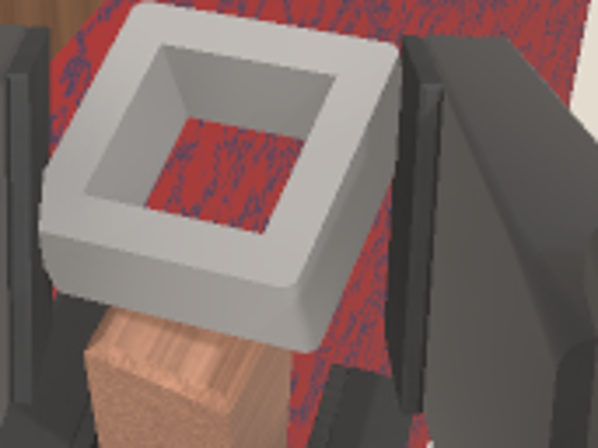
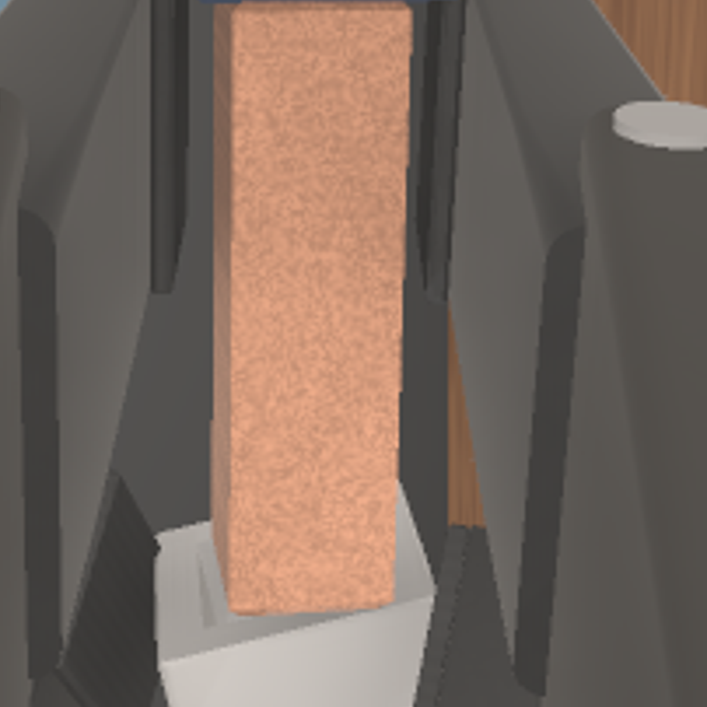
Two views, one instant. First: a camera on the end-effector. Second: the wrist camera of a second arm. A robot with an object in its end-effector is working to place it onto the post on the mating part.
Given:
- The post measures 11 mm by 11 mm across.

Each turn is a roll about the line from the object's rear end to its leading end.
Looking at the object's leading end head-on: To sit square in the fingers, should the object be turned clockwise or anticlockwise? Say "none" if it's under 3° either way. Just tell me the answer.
Clockwise
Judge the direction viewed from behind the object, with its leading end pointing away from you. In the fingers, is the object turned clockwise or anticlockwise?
Clockwise
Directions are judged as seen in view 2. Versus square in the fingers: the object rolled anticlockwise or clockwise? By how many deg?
Anticlockwise, 22°
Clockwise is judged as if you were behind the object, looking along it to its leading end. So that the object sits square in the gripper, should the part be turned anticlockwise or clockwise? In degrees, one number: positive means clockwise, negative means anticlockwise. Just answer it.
-22
